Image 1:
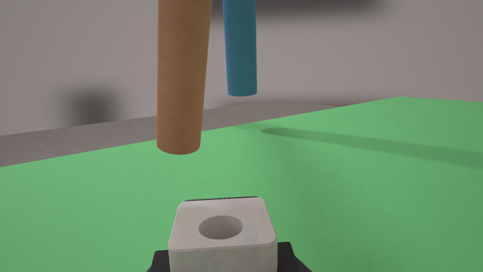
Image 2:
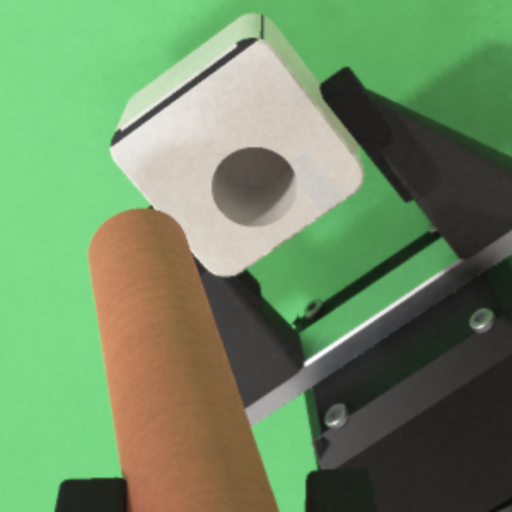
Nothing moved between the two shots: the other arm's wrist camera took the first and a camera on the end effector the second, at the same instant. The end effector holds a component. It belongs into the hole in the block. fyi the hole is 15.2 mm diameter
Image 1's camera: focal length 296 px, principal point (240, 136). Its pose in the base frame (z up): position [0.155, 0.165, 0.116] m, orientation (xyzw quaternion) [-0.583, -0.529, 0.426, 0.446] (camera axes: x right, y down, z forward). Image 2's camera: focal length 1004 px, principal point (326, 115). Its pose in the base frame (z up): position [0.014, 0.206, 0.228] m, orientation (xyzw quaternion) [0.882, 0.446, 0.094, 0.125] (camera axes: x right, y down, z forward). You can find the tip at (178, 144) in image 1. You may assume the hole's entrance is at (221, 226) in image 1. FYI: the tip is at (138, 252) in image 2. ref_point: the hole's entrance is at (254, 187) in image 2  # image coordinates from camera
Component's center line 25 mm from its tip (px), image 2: (162, 348)
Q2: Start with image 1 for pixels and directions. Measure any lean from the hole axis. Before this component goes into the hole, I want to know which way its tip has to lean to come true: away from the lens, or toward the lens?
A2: Toward the lens
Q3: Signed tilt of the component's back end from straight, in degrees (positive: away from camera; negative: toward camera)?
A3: -13°
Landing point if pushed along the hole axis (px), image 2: (157, 186)
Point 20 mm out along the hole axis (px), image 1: (218, 170)
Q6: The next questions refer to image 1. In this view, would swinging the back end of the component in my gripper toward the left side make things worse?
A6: No
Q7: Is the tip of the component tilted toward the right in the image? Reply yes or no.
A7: no
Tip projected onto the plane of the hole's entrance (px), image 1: (184, 213)
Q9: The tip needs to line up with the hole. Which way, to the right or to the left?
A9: Right
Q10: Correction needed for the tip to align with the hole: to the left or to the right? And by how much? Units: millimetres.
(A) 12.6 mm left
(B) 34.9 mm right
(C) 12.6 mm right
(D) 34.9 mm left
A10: C
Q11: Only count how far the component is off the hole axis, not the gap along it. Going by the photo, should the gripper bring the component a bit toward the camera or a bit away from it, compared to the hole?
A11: A bit toward the camera, 11.5 mm.
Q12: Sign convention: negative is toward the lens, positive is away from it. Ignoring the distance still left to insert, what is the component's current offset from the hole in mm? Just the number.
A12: 11.5
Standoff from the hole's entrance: 26.6 mm
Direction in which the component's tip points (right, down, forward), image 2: [-0.29, -0.37, 0.88]
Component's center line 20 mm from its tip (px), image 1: (181, 88)
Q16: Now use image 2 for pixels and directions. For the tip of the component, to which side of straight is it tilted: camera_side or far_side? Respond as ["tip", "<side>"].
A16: ["tip", "camera_side"]
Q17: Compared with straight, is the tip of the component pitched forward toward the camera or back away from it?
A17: The tip is pitched forward toward the camera.
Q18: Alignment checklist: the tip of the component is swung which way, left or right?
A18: left
